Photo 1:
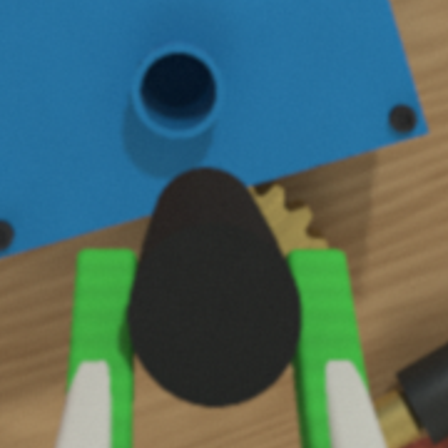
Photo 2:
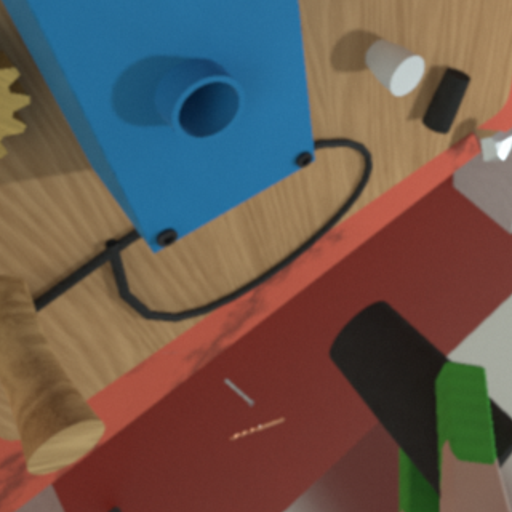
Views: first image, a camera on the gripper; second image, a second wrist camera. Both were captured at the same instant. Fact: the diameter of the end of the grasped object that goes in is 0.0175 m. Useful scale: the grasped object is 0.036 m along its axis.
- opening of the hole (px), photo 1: (178, 91)
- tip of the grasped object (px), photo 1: (206, 222)
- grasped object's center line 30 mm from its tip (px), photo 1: (213, 294)
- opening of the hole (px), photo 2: (210, 110)
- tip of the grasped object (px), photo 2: (359, 330)
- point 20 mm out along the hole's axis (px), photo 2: (249, 151)
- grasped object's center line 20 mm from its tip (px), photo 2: (427, 404)
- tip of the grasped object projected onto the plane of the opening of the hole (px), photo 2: (178, 127)
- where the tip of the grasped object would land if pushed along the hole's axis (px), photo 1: (192, 130)

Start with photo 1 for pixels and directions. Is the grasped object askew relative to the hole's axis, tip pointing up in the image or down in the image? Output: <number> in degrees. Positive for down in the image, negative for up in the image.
+1

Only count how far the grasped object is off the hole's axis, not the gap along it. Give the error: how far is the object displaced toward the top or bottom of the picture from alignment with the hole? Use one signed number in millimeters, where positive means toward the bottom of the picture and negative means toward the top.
+8.8 mm

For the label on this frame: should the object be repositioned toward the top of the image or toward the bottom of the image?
Top

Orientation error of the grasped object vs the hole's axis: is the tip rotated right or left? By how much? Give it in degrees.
right, 1 deg

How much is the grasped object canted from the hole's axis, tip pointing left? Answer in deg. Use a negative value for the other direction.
-1

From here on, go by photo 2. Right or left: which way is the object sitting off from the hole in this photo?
left
